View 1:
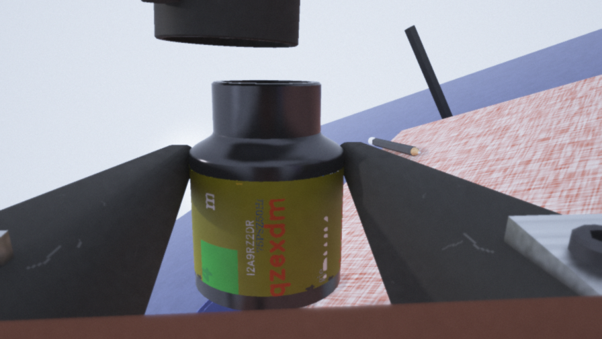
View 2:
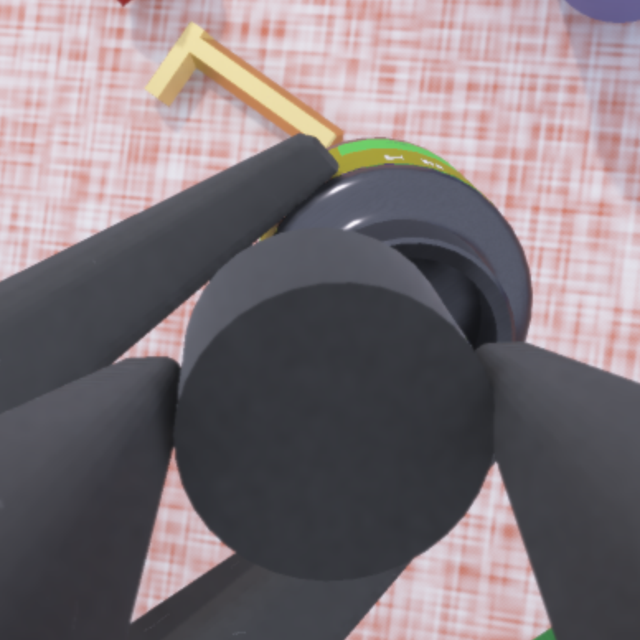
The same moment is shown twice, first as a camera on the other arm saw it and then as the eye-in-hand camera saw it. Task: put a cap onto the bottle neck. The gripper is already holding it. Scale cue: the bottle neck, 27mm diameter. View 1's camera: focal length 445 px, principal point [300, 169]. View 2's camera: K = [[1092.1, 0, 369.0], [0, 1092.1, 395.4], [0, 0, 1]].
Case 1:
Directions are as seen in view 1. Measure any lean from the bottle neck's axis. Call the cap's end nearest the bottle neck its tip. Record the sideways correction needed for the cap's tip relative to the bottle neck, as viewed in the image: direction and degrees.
Right, 2°
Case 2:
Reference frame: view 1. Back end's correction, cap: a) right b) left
b
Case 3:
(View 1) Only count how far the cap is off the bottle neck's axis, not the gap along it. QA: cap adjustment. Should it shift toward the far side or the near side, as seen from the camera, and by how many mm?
Far side, 8.0 mm
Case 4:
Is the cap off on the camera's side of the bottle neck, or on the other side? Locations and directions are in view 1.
the camera's side
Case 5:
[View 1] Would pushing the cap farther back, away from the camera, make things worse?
No
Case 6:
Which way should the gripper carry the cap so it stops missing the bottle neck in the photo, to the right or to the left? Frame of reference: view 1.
It should carry it to the right.
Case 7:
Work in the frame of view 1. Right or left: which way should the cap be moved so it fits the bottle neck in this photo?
right
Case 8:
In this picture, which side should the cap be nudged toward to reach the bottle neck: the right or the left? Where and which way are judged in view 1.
It should be nudged toward the right.
